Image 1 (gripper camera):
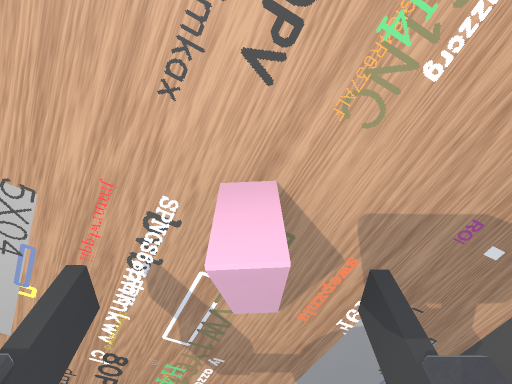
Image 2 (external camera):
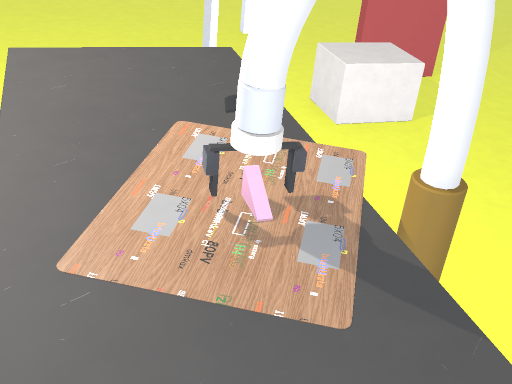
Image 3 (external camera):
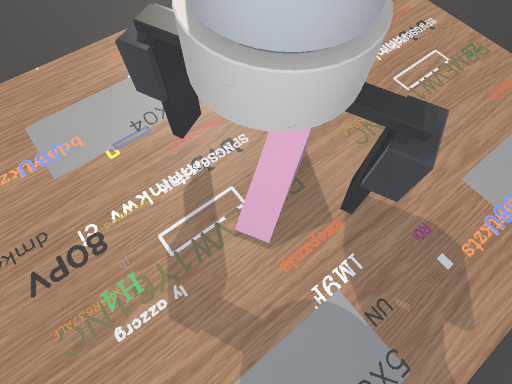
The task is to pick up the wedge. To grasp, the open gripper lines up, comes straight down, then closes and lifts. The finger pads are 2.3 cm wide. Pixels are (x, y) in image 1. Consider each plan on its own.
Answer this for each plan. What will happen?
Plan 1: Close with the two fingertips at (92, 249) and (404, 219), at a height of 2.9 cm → It's held firmly, and lifts cleanly.
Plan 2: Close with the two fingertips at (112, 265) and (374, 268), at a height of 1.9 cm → It's held firmly, and lifts cleanly.
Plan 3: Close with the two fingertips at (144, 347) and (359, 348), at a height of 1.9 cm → The fingers miss it, and close on air.
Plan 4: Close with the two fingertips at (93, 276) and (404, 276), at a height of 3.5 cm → It's held firmly, and lifts cleanly.
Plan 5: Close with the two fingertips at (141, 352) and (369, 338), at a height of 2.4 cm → The fingers miss it, and close on air.
